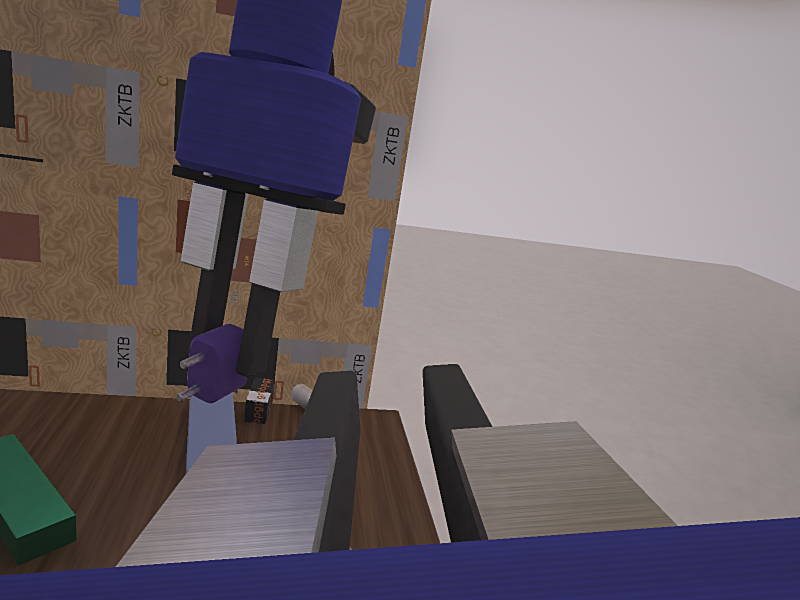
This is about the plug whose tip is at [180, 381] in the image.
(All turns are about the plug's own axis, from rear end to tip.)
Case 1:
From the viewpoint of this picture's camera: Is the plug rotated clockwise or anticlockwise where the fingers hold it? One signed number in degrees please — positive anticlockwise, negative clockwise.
-4
